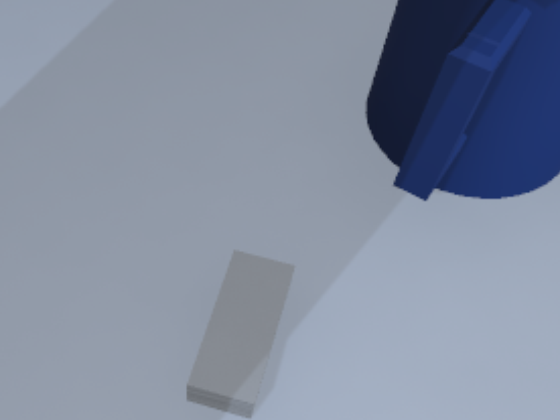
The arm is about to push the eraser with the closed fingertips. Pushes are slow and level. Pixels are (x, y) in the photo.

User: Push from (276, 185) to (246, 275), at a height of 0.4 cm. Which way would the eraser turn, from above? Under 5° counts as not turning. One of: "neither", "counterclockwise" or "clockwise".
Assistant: neither
